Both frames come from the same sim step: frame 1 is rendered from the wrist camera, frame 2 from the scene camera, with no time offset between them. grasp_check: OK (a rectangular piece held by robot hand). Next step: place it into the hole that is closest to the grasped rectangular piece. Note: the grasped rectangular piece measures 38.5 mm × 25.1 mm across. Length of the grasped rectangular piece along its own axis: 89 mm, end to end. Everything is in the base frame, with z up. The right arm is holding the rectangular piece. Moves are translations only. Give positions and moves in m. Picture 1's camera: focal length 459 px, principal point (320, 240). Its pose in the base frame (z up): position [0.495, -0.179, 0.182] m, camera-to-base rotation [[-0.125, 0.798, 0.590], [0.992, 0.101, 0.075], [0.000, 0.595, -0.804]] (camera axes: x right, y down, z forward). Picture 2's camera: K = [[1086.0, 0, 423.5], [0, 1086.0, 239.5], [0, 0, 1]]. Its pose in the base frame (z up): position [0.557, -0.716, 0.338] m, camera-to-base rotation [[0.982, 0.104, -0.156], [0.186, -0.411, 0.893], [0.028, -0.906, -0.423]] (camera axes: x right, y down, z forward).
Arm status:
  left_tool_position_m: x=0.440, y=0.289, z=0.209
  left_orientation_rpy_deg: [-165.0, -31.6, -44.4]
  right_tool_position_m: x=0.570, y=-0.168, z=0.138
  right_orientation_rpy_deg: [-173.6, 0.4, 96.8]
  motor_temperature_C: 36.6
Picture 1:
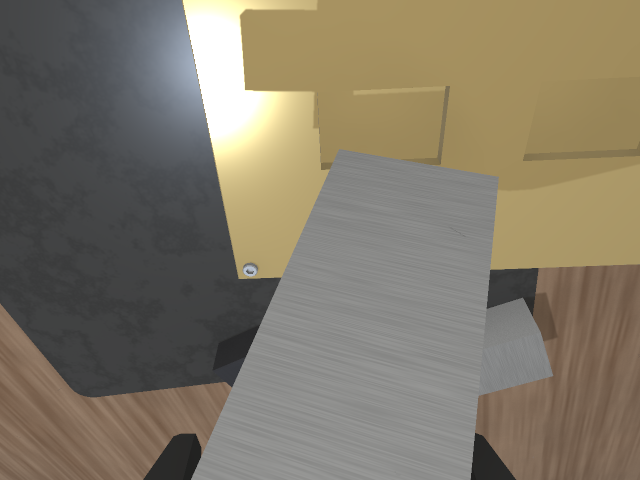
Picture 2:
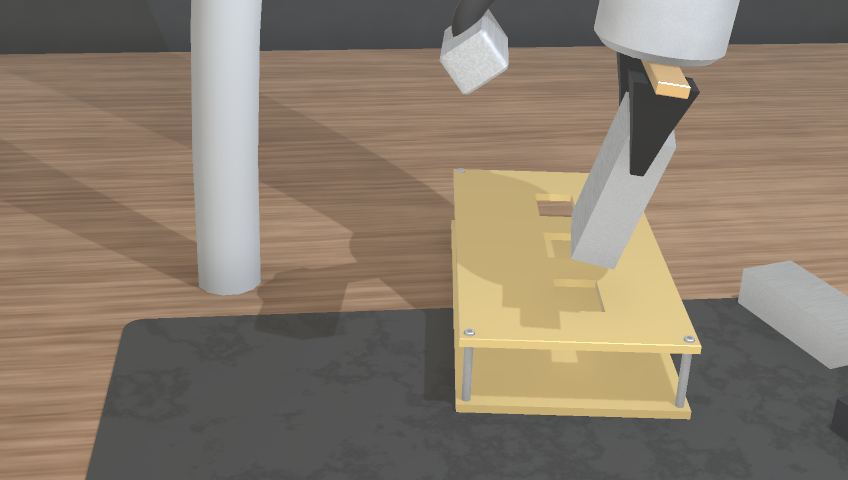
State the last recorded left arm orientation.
[-165.0, -31.6, -44.4]
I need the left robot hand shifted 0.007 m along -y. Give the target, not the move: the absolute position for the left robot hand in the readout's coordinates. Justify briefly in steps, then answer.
Now at x=0.440, y=0.289, z=0.209
Move by x=0.000, y=-0.007, z=0.000
x: 0.440 + 0.000 = 0.440
y: 0.289 - 0.007 = 0.282
z: 0.209 + 0.000 = 0.209
Answer: x=0.440, y=0.282, z=0.209
